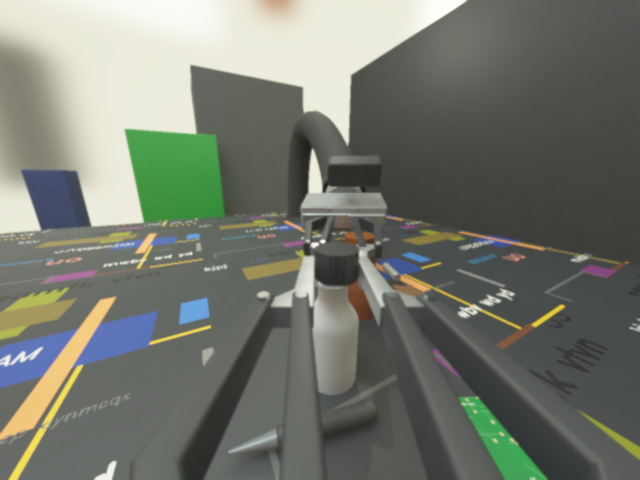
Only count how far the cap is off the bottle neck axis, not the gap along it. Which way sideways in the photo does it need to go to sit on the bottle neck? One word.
left

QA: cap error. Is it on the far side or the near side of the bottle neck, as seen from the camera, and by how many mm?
Near side, 12 mm
